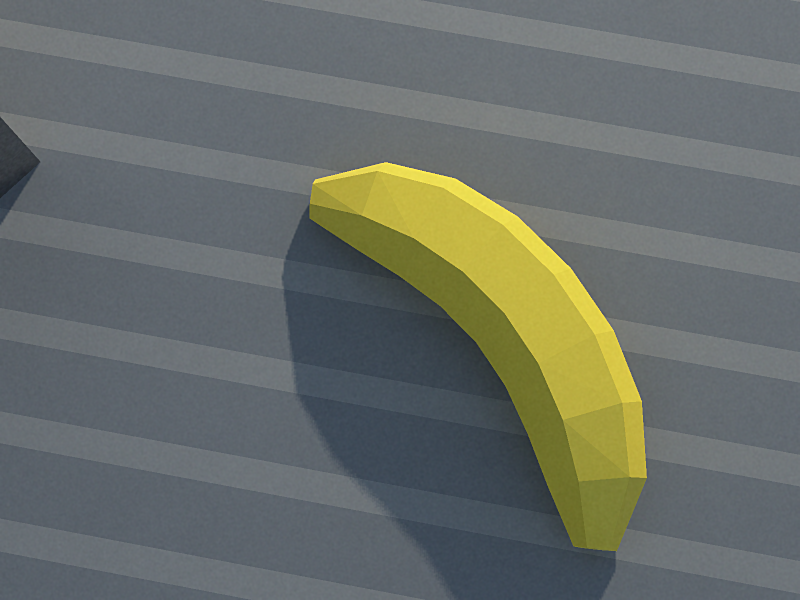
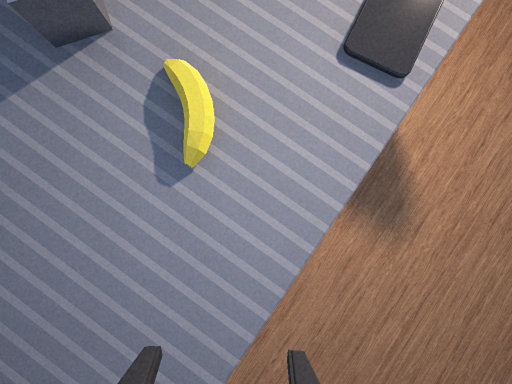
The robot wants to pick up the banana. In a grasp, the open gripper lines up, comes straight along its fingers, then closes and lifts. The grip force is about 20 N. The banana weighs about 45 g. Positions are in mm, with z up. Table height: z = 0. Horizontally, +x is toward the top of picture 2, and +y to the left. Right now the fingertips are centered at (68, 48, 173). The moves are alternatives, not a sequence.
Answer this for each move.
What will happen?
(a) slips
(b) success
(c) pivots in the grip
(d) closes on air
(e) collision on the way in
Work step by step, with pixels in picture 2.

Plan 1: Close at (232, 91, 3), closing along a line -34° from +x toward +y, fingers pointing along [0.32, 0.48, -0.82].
Open fingertips: (185, 128) and (212, 91)
Their height above the table: 3 mm
Way in: a finger hits the banana at (195, 131).
Answer: e

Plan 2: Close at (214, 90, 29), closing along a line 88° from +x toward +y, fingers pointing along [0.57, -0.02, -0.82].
Open fingertips: (168, 116) and (220, 118)
Their height above the table: 29 mm
Way in: clear.
Between the pads: nothing. They close 4 mm short of it.
Answer: d
